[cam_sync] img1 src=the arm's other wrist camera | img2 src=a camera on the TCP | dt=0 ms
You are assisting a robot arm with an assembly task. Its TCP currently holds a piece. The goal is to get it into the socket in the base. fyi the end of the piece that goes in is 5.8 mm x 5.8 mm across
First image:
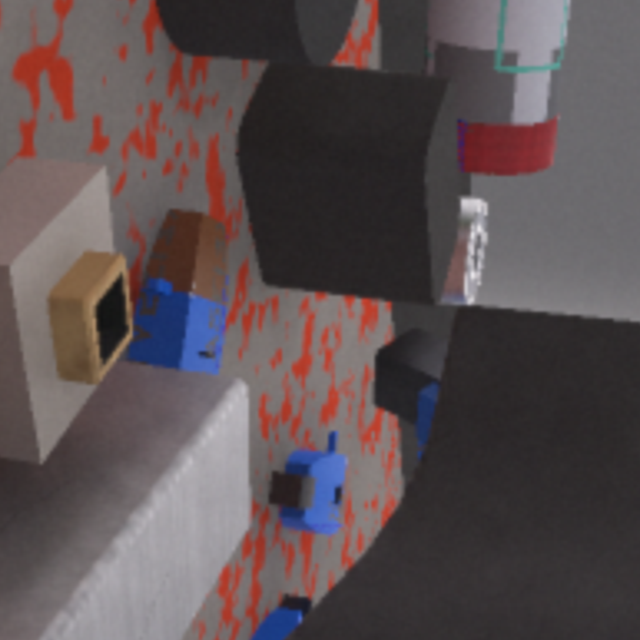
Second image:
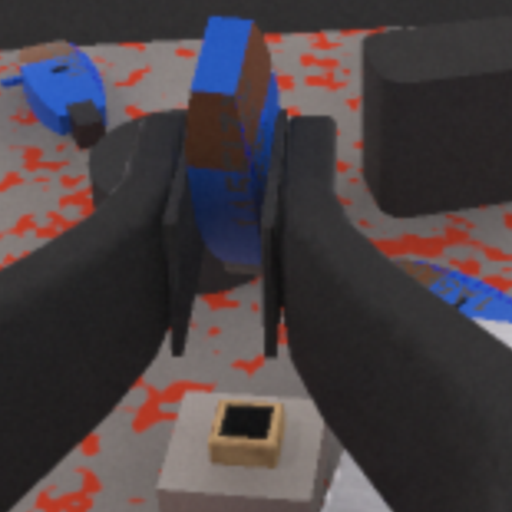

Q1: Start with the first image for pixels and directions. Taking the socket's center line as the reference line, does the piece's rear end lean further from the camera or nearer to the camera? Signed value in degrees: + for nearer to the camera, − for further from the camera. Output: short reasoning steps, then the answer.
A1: If it were straight, the piece would be seen about 79° from end-on
It's seen about 60° from end-on
Its rear end leans 79 - 60 = 19° nearer to the camera, so its tip points further from the camera
=> +19
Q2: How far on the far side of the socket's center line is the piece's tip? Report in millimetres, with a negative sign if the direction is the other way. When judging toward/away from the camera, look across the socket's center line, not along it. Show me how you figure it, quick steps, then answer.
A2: The first image: tip at (392, 365), socket at (112, 319)
The second image: tip at (252, 255), socket at (246, 421)
Let g be the gap along the axis, d the offset away from the first image's camera, and s the offset downward in the first image
s ≈ 0.7 mm
In the first image it looks 25.8 mm out along the axis: 0.92 g + 0.39 d = 25.8
In the second image it looks 2.2 mm across the axis (right is positive): 0.71 d + 0.7 s = 2.2
Solving: g = 27.0 mm, d = 2.4 mm
=> +2.4
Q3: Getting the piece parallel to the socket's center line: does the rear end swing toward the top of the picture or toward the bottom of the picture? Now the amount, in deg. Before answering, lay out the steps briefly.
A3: Tip at (392, 365)
10 mm back along its center line: (482, 406)
If it were straight, that would be at (500, 379)
The difference has a component of 28.6 px toward the bottom of the picture
At about 11.23 px/mm, that's 28.6 / 11.23 = 2.5 mm
Its rear end leans asin(2.5 / 10) = 14° that way, so its tip points toward the top of the picture
=> 14° up
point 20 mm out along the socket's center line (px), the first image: (313, 346)
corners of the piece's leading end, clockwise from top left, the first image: (374, 349), (414, 326), (409, 379), (371, 404)
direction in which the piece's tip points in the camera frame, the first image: [-0.87, -0.37, 0.34]
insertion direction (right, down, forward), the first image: [-0.99, -0.13, 0.01]
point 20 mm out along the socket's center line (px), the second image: (238, 306)
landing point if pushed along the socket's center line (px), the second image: (262, 414)
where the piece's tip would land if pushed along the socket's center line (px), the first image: (120, 328)
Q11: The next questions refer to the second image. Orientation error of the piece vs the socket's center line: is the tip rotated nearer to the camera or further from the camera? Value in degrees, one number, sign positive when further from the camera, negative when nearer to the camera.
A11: +24
